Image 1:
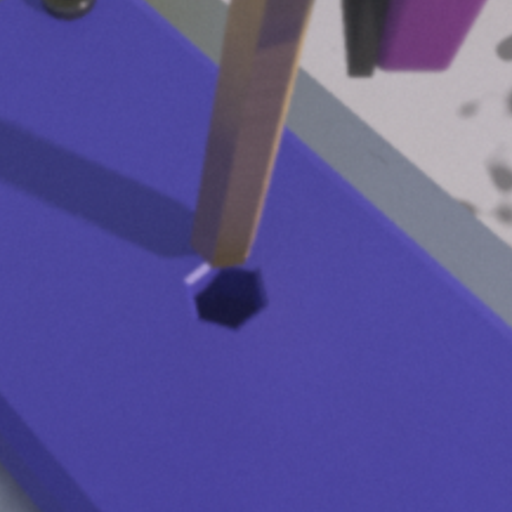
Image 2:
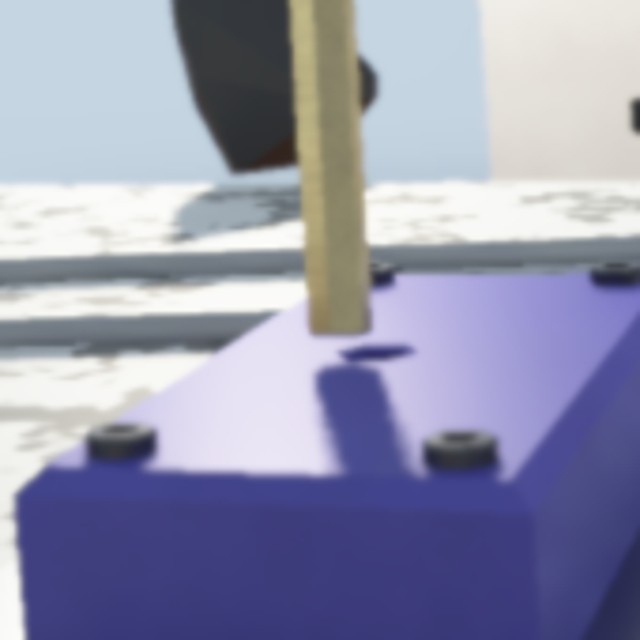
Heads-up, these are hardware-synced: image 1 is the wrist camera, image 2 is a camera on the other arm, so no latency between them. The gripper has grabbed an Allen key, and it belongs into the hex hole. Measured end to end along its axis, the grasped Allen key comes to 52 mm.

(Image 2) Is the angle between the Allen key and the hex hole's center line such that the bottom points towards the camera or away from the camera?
Towards

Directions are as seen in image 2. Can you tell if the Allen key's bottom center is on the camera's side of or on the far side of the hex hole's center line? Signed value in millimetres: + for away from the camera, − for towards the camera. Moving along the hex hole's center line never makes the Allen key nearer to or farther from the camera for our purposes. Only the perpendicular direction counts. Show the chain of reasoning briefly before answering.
Image 2: bottom at (340, 335), hex hole at (376, 352)
Image 1: bottom at (222, 241), hex hole at (226, 292)
Let g be the gap along the axis, d the offset away from image 2's camera, and s the offset to the right in image 2
s ≈ -2.7 mm
In image 2 it looks 1.4 mm out along the axis: 0.98 g + 0.21 d = 1.4
In image 1 it looks -0.2 mm across the axis (right is positive): 0.84 d - 0.55 s = -0.2
Solving: g = 1.9 mm, d = -2.0 mm
Answer: -2.0

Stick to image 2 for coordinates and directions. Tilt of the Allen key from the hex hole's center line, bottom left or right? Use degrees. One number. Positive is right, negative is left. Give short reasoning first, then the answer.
Bottom at (340, 335)
20 mm back along its center line: (326, 73)
If it were straight, that would be at (323, 74)
The difference has a component of 2.8 px right
At about 13.07 px/mm, that's 2.8 / 13.07 = 0.2 mm
Its back end leans asin(0.2 / 20) = 1° that way, so its bottom points left
Answer: -1

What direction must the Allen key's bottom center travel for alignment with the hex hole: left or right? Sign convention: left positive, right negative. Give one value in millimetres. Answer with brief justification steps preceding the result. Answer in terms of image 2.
Bottom at (340, 335), hex hole at (376, 352)
Gap along the axis ≈ 1.9 mm
Pushed straight in, it lands at (342, 359)
Its miss has a component of 34.7 px left
Scale that way ≈ 13.05 px/mm
Offset = 34.7 / 13.05 = 2.7 mm
Answer: -2.7

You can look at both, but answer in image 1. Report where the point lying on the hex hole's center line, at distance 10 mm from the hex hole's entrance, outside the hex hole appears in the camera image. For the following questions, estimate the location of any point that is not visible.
(224, 227)

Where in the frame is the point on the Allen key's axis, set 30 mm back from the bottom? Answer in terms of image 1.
(266, 29)

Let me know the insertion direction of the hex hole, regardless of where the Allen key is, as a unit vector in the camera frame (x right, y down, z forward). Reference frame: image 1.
[0.06, 0.59, 0.81]

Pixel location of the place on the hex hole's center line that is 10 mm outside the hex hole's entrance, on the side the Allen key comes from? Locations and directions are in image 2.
(368, 223)

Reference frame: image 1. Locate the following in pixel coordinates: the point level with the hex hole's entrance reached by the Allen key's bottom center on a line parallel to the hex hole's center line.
(222, 253)
